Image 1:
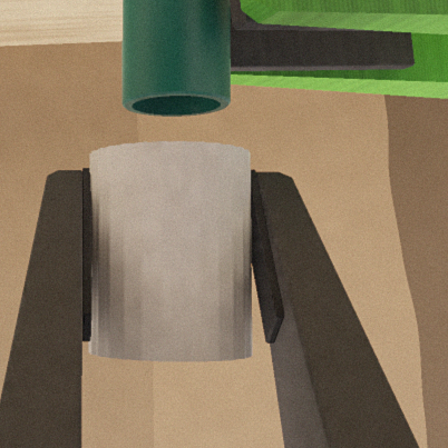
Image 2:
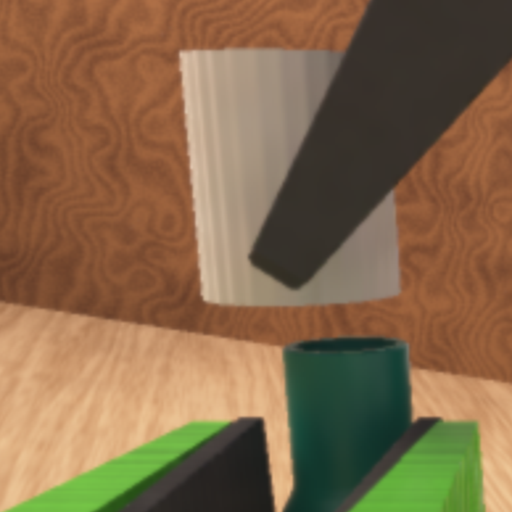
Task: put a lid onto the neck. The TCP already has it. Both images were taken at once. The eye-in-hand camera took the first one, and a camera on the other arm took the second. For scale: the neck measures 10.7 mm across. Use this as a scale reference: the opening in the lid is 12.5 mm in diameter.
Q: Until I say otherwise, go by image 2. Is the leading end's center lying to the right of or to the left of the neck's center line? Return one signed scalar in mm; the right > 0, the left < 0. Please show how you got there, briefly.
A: Leading end at (303,295), neck at (345,344)
Gap along the axis ≈ 4.4 mm
Pushed straight on, it lands at (307,345)
Its miss has a component of 38.3 px to the left
Scale that way ≈ 11.9 px/mm
Offset = 38.3 / 11.9 = 3.2 mm
Answer: -3.2
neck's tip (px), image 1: (175,105)
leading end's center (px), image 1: (169,154)
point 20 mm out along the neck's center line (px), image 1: (176,307)
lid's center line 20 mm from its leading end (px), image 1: (169,350)
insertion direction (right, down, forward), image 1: [0.01, -1.00, 0.09]
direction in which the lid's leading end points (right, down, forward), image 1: [0.01, -1.00, 0.09]
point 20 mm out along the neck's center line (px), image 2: (329,112)
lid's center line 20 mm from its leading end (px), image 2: (285,58)
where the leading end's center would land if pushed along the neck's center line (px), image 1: (168,112)
